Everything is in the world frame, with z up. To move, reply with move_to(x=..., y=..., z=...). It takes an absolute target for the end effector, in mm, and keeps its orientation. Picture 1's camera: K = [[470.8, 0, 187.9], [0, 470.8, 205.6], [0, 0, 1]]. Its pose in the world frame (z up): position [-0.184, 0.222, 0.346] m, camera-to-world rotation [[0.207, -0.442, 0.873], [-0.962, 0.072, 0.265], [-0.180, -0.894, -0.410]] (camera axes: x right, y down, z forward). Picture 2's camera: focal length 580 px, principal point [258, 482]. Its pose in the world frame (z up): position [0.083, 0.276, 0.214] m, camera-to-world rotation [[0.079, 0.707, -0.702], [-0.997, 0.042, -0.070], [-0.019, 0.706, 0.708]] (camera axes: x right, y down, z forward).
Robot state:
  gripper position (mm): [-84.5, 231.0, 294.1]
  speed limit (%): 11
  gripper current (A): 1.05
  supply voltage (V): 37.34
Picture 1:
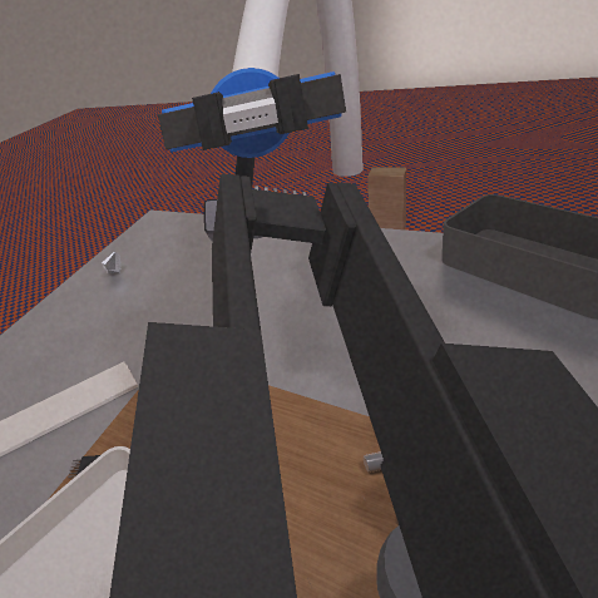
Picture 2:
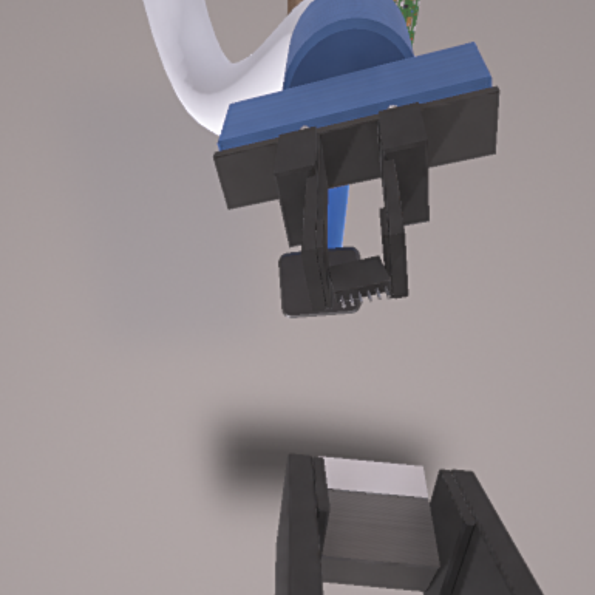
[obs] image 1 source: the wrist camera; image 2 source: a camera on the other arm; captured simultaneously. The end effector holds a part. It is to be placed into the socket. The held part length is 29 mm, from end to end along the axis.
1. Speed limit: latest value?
11%
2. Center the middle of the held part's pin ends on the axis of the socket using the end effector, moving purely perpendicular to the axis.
move_to(x=-85.0, y=235.1, z=292.8)
